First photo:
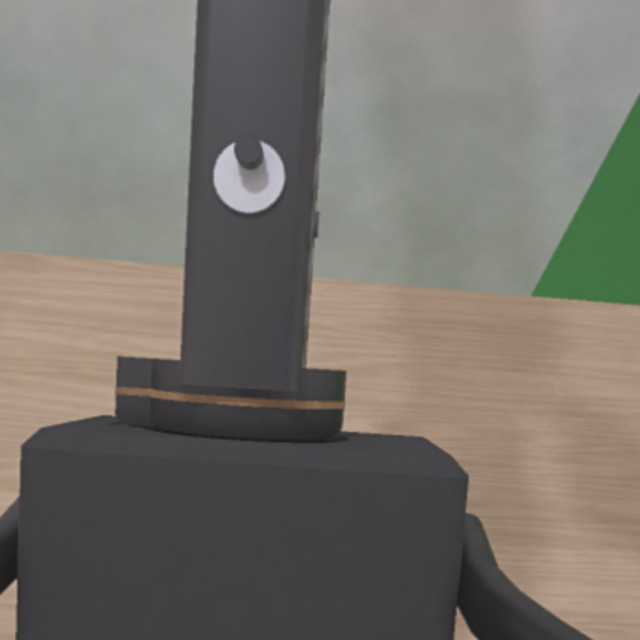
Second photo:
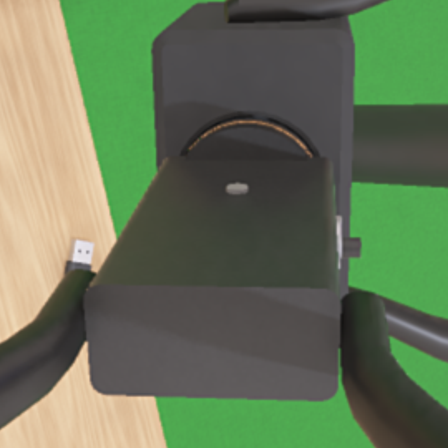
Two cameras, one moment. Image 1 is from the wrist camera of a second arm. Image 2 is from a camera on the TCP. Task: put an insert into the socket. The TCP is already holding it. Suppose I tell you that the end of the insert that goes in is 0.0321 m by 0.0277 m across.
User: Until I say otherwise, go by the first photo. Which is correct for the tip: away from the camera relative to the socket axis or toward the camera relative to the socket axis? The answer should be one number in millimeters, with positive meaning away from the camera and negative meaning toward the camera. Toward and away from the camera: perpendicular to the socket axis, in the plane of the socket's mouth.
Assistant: 0.0
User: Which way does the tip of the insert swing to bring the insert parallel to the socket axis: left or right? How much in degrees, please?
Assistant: left, 0.1°
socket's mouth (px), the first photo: (245, 431)
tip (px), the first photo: (246, 430)
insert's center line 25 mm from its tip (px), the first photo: (256, 252)
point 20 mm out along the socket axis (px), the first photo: (253, 290)
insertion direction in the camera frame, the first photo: [-0.06, 0.99, 0.13]
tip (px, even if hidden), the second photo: (249, 186)
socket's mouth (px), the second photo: (249, 187)
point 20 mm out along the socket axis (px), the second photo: (242, 218)
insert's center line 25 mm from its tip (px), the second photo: (239, 227)
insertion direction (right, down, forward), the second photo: [0.08, -0.36, 0.93]
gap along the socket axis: 0.2 mm
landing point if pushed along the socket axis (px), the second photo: (249, 186)
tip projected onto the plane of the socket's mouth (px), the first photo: (245, 432)
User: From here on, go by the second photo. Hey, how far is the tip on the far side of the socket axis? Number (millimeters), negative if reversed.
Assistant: -0.1
